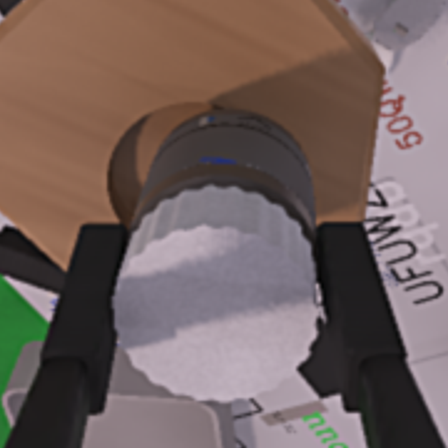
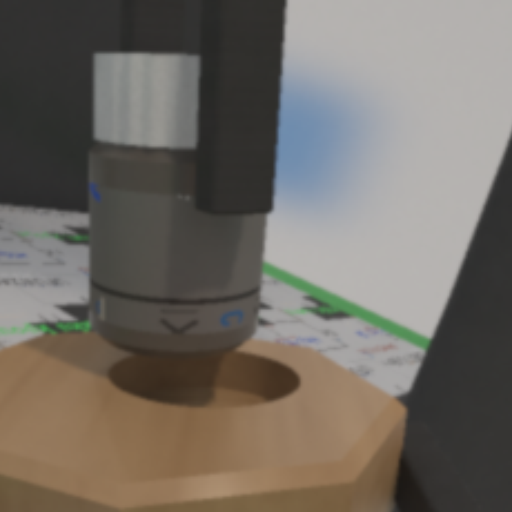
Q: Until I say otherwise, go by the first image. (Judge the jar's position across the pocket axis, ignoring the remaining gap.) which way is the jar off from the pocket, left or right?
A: right
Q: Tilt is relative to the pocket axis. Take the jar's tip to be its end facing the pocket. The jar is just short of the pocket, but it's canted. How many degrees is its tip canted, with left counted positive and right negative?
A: -3.6°
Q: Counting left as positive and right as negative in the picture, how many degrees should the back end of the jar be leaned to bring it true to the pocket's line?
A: -3.6°
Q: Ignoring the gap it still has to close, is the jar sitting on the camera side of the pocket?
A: Yes
